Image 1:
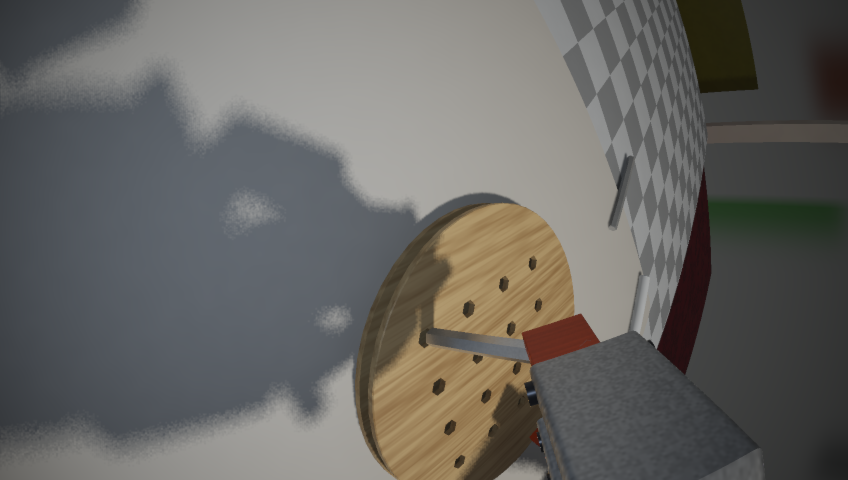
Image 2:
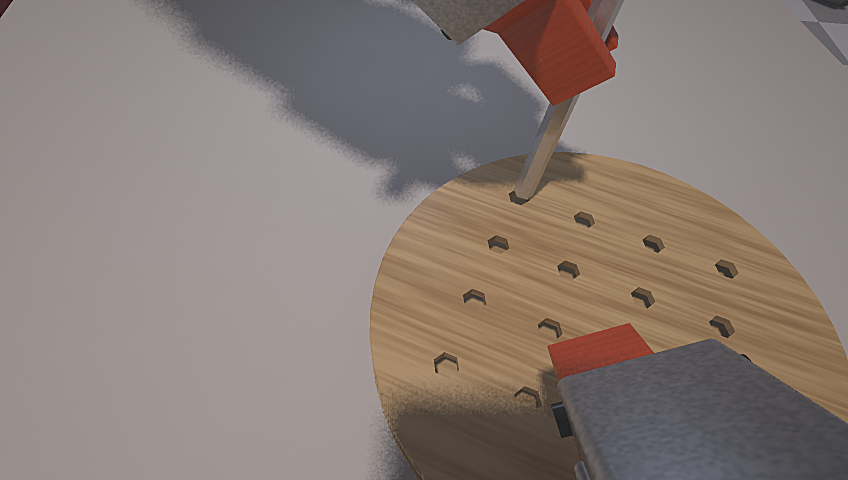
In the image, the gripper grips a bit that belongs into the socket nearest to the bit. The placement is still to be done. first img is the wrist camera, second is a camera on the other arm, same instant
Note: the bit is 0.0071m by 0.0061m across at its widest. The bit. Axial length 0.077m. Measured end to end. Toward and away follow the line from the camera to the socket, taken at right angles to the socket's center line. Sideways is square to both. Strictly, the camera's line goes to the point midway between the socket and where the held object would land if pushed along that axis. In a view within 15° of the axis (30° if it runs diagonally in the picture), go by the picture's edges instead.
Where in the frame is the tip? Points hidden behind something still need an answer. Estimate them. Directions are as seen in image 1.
(431, 336)
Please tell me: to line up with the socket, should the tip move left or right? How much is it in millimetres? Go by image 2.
Left, 1.0 mm
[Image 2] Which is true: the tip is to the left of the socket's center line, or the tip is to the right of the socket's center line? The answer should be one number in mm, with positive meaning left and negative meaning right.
-1.0
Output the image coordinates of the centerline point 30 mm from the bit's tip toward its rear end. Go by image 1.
(499, 347)
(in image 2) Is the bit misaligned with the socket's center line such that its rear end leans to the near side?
No
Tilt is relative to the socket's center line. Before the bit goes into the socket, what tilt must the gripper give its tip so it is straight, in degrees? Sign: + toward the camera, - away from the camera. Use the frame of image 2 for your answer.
-4°
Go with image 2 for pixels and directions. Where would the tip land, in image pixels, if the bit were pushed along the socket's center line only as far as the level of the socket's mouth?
(521, 196)
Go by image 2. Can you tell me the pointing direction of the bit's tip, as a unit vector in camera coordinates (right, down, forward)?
[-0.15, 0.59, 0.79]
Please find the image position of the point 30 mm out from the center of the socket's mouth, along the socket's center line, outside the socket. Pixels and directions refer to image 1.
(489, 359)
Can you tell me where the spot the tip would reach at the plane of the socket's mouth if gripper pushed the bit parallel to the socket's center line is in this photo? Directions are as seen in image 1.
(427, 335)
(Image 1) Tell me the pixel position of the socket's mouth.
(425, 338)
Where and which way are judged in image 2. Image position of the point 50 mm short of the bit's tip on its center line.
(578, 66)
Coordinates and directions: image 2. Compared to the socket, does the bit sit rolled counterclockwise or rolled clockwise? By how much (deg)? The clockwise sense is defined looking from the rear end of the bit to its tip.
Counterclockwise, 8°
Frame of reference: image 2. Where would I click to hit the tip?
(522, 193)
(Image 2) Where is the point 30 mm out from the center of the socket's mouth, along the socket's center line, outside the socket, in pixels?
(538, 132)
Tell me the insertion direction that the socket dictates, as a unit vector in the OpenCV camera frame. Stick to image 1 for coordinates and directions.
[-0.66, -0.05, 0.75]
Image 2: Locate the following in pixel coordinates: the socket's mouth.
(518, 197)
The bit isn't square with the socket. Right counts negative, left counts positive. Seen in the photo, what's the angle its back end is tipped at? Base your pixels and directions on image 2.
-5°
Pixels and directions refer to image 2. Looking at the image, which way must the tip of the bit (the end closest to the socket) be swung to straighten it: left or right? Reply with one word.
right
